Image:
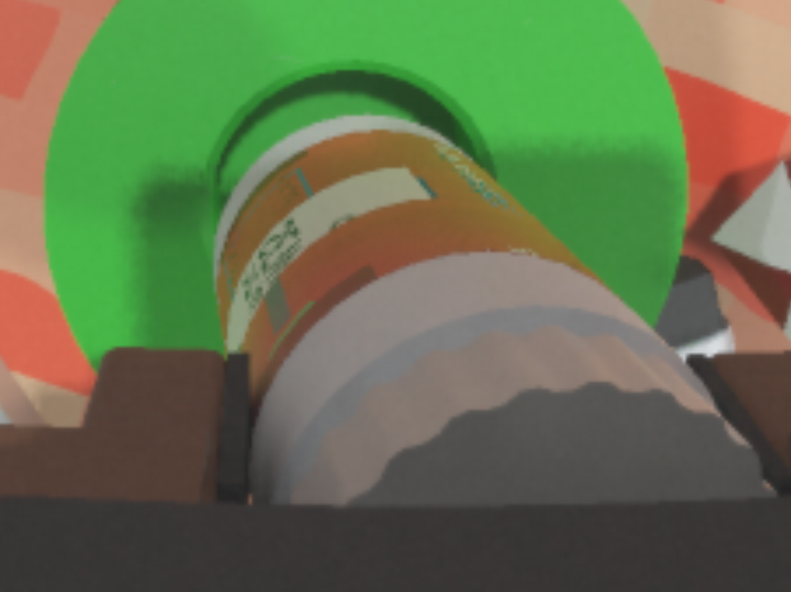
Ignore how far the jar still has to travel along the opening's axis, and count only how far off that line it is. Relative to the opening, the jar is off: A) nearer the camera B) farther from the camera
B
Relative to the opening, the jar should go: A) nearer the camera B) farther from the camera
A
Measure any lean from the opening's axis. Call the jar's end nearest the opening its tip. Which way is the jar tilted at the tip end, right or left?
Left
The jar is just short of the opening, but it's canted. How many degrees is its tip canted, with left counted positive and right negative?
+4.9°
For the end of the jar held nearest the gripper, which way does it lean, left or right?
right
